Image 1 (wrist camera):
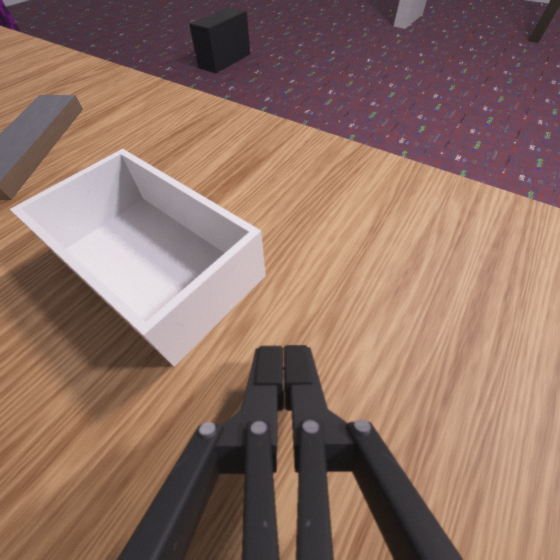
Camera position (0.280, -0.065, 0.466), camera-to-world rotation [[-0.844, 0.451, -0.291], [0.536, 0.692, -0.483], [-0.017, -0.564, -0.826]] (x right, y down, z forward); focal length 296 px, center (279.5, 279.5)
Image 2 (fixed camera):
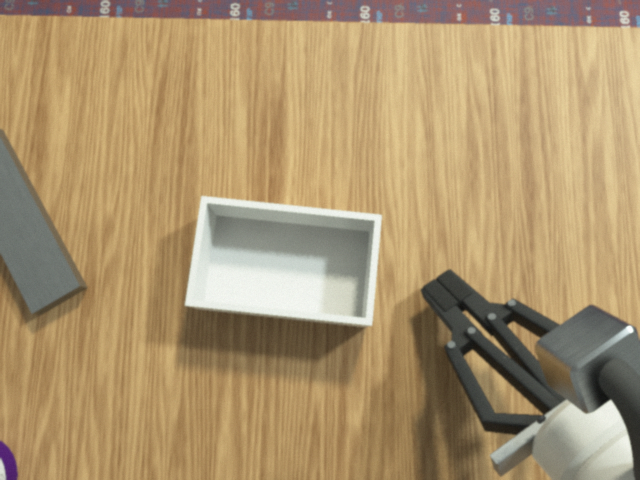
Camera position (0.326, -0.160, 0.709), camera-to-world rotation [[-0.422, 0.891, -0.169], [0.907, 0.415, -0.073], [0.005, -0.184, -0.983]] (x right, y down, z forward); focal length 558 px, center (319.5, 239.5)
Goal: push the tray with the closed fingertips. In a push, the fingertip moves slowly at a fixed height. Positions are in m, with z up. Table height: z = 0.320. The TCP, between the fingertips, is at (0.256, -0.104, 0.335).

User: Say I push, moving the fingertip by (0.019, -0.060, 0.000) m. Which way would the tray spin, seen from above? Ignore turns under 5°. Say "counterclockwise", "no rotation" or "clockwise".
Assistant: no rotation

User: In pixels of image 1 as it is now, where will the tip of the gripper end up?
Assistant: (191, 284)

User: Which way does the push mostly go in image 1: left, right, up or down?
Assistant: left

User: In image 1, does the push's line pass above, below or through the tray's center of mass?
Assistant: Through it
